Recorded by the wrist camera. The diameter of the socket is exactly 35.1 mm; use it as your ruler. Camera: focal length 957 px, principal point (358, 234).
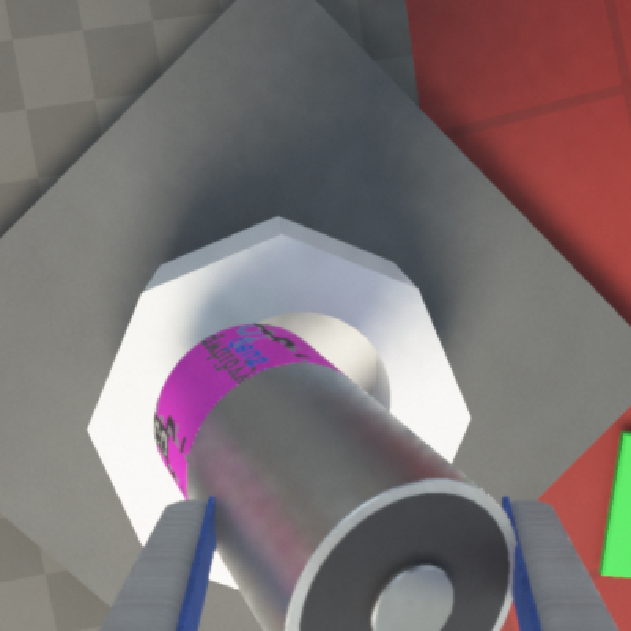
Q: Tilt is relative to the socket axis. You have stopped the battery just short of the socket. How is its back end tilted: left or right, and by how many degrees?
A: Right, 19.9°
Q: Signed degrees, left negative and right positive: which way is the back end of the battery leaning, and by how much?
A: +19.9°
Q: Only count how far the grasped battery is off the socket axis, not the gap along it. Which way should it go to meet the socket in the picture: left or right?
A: Right
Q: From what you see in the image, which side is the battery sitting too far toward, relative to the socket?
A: The left
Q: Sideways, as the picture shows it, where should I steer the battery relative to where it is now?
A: Further right
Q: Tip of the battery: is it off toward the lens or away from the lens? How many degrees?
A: Toward the lens, 8.4°
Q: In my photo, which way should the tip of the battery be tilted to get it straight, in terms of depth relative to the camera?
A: Away from the camera
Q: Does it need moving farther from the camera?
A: Yes.
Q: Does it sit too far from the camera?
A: No.
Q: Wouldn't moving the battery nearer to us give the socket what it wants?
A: No
